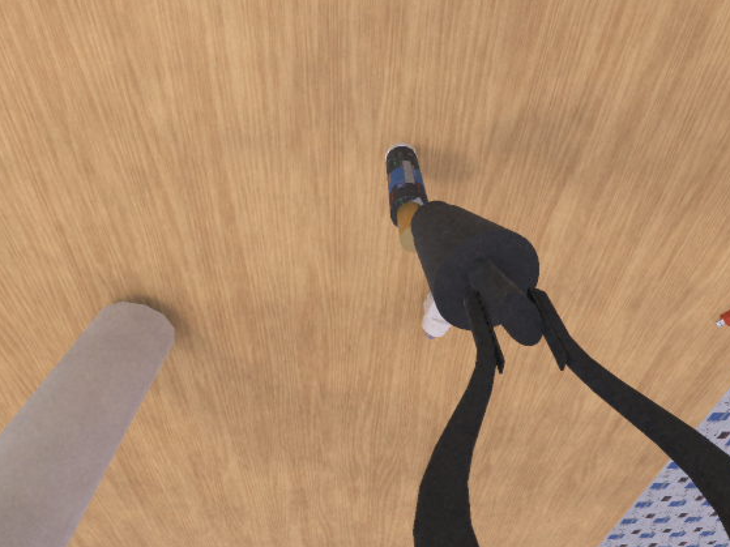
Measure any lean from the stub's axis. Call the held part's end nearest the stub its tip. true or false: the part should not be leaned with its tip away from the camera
true
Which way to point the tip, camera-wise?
Toward the camera.
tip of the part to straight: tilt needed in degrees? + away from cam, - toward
-6.5°
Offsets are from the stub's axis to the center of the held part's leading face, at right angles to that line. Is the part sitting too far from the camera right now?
No
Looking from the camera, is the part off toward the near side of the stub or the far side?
Near side
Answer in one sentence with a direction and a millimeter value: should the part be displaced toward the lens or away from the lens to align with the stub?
It should be displaced 19.1 mm away from the lens.
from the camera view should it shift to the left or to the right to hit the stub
to the left
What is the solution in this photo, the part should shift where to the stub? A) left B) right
A
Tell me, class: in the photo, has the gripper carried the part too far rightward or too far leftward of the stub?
It has carried it too far rightward.
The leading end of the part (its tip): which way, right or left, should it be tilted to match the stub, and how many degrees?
Right, 12.5°
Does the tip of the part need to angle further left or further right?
Further right
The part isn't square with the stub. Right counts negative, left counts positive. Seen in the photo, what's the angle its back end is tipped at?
-12.5°
